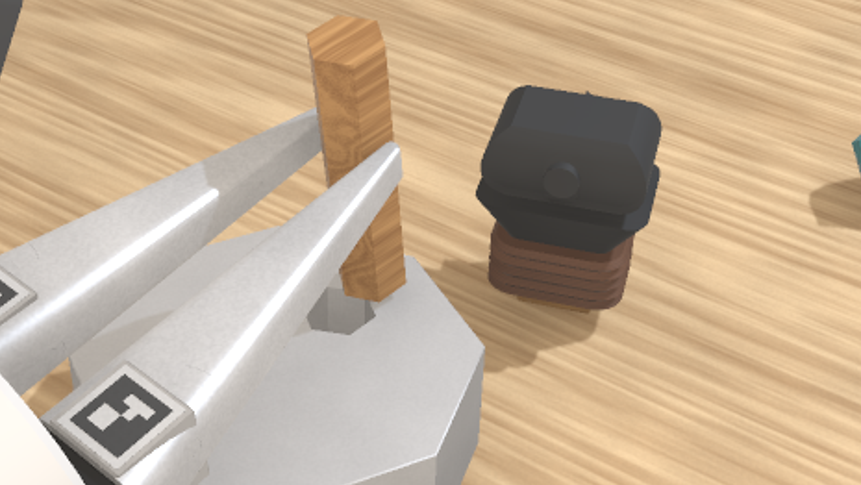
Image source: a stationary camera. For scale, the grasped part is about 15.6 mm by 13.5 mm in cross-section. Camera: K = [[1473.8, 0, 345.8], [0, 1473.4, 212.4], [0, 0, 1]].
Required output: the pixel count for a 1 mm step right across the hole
4.7

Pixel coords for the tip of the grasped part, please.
[372, 276]

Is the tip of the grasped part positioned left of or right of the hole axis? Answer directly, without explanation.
right

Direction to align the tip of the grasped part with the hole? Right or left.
left

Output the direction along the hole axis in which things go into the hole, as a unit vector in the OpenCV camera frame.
[0.00, 0.80, 0.60]

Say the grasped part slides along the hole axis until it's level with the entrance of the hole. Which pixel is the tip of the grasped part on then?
[371, 288]

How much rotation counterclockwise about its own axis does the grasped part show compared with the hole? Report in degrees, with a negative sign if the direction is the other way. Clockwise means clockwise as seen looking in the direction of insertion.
-7

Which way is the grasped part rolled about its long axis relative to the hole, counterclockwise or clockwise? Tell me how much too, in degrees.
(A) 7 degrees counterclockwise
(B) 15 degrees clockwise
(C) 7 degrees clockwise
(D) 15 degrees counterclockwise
C

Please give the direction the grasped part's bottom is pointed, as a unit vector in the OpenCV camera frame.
[0.09, 0.70, 0.71]

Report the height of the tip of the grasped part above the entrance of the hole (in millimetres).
3.3 mm

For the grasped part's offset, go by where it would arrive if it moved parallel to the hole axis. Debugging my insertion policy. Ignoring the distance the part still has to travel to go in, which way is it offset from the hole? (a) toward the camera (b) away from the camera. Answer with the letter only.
b

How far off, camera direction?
7.6 mm too far from the camera.

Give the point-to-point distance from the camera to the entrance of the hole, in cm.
31.6 cm

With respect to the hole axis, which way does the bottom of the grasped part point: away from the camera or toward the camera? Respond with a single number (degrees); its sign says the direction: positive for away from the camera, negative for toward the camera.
8

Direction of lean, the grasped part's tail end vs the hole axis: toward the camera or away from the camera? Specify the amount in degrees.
toward, 8 degrees

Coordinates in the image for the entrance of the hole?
[338, 310]
